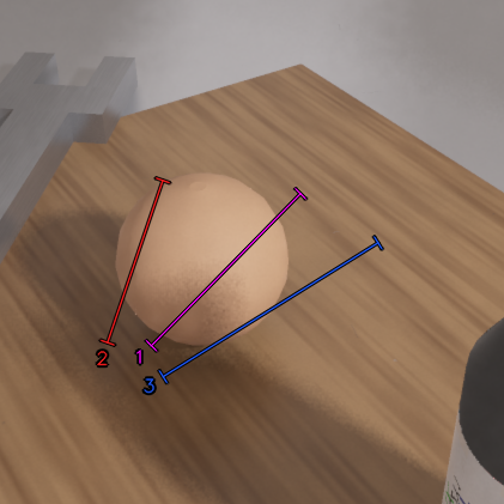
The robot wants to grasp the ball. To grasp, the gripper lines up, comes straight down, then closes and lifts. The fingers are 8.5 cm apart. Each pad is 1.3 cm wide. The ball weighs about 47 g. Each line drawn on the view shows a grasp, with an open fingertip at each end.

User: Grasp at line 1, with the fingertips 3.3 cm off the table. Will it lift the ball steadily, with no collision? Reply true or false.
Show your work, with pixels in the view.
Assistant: Open fingertips: [151, 345] and [300, 193]
Way in: clear.
The fingers overlap it by 1.9 cm from their tips.
Width at the pads: 4.8 cm
Once gripped, the pads press on it about 20° from head-on.
Weight: about 47 g
Center of mass: [202, 259], 1.3 cm horizontally from the middle of where it's gripped
The pads can hold that.
Answer: true
